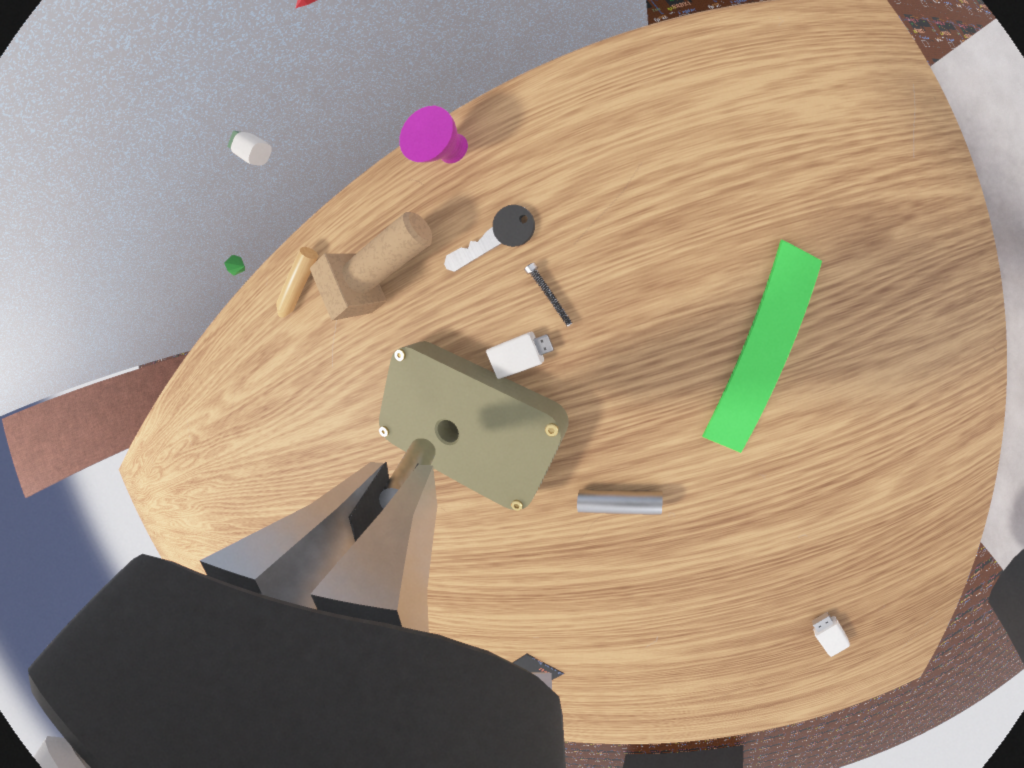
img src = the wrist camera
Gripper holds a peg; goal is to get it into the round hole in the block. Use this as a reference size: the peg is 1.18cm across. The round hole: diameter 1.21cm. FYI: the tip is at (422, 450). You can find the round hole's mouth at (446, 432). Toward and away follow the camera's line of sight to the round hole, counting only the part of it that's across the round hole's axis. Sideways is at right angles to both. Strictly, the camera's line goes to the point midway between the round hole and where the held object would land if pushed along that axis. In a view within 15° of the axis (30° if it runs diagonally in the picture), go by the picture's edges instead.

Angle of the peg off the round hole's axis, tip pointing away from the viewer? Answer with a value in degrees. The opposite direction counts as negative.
14

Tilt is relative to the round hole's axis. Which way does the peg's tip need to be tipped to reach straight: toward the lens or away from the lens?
Toward the lens, by 14°.

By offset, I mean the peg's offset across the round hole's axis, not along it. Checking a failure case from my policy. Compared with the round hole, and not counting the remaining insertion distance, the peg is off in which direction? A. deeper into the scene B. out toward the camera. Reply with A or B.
B

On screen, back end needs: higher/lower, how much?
Higher, 12°

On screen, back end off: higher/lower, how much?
Lower, 12°

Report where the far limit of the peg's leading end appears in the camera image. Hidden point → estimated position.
(414, 457)

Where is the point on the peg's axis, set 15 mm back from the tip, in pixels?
(413, 466)

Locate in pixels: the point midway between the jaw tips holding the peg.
(404, 482)

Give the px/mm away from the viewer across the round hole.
1.6

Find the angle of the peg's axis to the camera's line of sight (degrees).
30°

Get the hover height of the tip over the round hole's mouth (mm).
23 mm

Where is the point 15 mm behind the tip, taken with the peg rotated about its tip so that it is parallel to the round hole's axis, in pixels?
(403, 465)

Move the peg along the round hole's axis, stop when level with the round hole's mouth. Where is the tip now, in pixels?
(448, 430)

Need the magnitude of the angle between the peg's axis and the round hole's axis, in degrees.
18°
